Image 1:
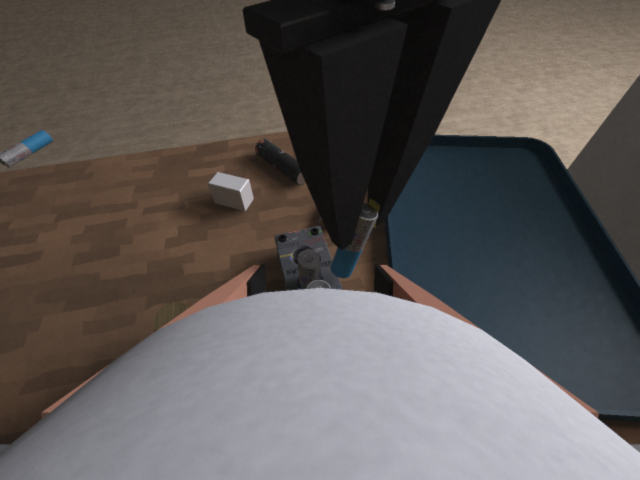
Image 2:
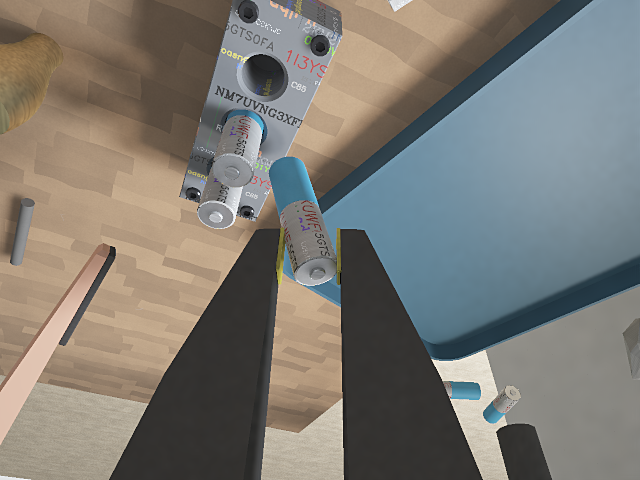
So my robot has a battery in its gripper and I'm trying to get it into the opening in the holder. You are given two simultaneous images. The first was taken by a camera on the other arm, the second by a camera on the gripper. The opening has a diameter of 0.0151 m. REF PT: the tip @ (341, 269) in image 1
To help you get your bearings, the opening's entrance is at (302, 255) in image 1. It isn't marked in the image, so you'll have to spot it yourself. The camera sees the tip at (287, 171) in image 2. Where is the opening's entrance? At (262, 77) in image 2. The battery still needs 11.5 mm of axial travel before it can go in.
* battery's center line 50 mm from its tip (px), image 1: (365, 210)
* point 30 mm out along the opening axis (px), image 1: (300, 228)
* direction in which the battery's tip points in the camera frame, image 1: [-0.21, 0.70, 0.69]
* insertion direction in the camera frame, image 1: [0.01, 0.62, 0.79]
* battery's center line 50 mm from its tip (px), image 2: (316, 272)
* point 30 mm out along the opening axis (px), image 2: (251, 121)
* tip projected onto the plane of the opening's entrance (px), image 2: (289, 154)
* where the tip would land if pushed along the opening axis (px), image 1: (340, 279)

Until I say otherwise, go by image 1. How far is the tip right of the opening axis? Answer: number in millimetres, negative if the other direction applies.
+26

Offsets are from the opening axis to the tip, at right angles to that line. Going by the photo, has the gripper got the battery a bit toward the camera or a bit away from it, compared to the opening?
A bit toward the camera, 20 mm.

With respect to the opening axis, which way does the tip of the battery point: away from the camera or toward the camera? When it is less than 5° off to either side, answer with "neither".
toward

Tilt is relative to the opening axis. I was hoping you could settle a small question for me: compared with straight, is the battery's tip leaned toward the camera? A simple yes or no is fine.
Yes

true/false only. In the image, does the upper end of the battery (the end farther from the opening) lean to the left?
false

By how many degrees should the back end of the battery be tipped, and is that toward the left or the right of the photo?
13°, toward the left.

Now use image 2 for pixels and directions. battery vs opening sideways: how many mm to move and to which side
15 mm, left

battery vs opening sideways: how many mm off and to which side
15 mm, right

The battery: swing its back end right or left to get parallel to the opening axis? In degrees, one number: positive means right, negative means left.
-15
